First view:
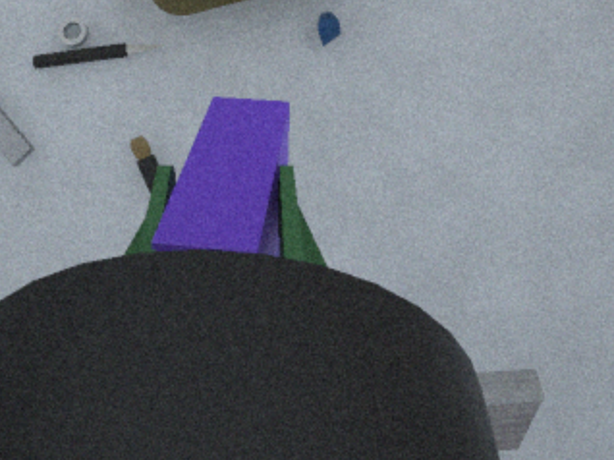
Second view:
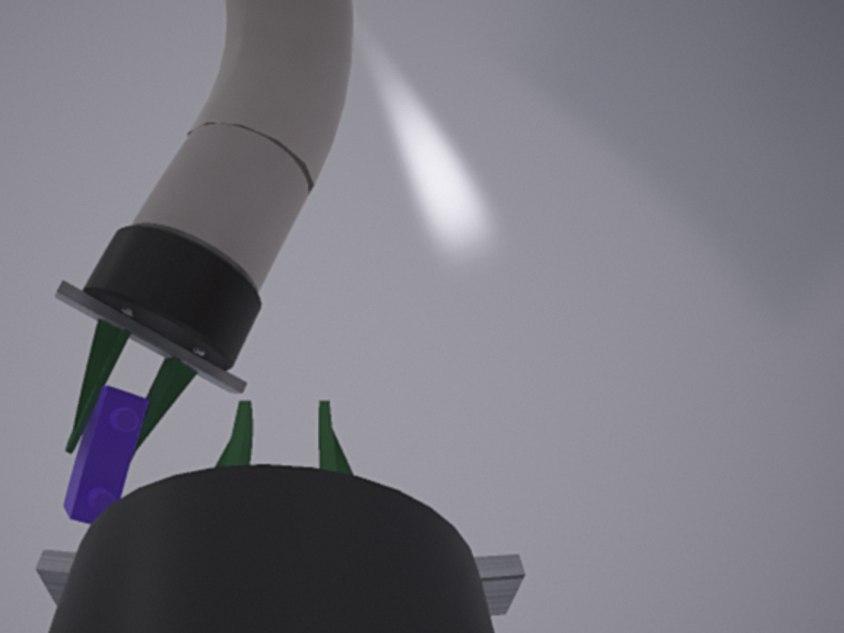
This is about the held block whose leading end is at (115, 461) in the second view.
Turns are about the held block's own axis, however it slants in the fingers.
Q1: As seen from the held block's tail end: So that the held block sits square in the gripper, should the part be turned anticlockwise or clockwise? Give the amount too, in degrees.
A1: anticlockwise, 8°
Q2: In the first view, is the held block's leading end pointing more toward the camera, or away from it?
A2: away
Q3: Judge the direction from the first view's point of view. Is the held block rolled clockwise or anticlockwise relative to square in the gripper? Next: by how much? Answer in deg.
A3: clockwise, 8°
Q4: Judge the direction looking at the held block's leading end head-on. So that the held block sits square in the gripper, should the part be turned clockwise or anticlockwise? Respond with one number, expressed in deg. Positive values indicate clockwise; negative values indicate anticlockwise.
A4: +8
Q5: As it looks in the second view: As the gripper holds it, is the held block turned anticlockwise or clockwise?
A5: anticlockwise
